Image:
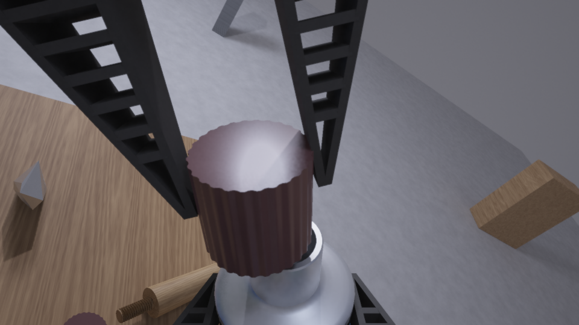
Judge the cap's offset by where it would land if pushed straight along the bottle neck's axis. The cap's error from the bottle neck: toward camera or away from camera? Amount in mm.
Toward camera, 1.0 mm.

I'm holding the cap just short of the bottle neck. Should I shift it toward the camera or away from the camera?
I should shift it away from the camera.

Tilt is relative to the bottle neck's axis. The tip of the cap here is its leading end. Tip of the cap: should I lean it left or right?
Left.

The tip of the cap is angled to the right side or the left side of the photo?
It is angled to the right side.

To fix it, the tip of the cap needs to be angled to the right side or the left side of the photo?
It needs to be angled to the left side.

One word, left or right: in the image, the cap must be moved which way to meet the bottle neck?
right

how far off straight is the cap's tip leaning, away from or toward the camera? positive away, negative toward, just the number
-2°

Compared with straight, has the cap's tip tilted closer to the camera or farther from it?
Closer to the camera.

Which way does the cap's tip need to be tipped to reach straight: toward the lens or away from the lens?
Away from the lens, by 2°.
